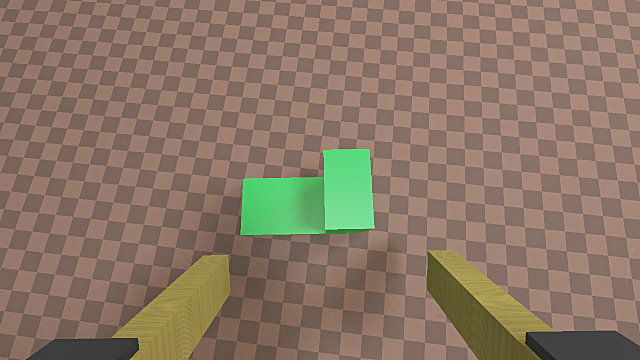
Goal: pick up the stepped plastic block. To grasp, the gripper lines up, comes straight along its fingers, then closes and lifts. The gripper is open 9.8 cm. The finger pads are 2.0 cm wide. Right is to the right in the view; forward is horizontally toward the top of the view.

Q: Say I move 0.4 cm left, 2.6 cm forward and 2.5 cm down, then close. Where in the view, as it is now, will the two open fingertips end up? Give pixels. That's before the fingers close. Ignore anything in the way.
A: [240, 225] and [402, 221]

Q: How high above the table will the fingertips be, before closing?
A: 2.0 cm

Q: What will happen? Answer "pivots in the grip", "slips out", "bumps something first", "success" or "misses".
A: success

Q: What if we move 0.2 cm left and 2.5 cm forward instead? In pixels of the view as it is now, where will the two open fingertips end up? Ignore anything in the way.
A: [228, 223] and [417, 218]

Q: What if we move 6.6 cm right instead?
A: [362, 274] and [563, 270]
